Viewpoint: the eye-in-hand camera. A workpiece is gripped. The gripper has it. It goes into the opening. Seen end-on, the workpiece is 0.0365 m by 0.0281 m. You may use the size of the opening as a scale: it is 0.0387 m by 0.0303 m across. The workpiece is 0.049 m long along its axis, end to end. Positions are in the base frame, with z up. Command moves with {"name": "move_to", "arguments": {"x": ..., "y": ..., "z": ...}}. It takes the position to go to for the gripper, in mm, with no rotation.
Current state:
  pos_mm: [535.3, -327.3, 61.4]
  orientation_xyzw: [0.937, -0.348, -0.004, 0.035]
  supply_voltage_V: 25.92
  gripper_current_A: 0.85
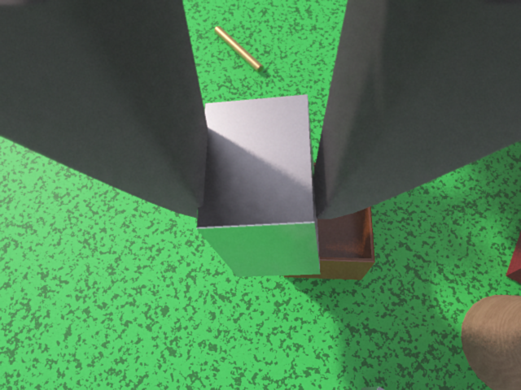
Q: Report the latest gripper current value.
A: 0.85 A

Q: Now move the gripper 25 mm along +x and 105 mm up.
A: {"name": "move_to", "arguments": {"x": 560.3, "y": -327.3, "z": 166.4}}
